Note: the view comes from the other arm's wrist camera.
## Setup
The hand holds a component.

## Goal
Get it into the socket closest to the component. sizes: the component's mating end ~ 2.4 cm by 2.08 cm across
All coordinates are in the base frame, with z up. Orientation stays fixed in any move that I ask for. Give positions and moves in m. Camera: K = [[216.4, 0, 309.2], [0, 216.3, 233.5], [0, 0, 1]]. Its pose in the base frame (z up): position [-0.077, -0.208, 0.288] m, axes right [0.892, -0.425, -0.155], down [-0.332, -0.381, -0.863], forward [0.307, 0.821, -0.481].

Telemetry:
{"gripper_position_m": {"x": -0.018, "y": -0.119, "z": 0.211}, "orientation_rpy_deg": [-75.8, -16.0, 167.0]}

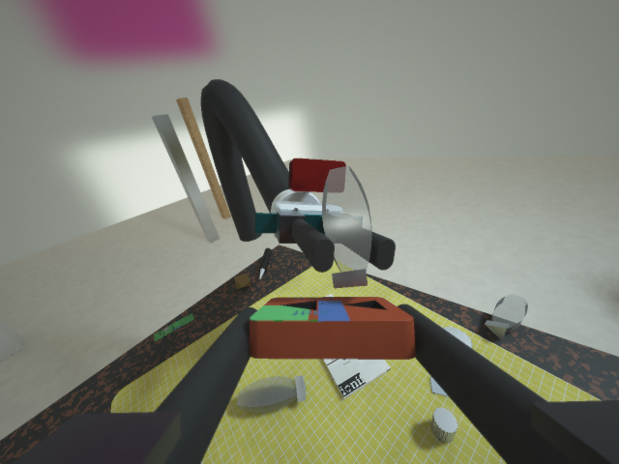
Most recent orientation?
[-75.8, -16.0, 167.0]
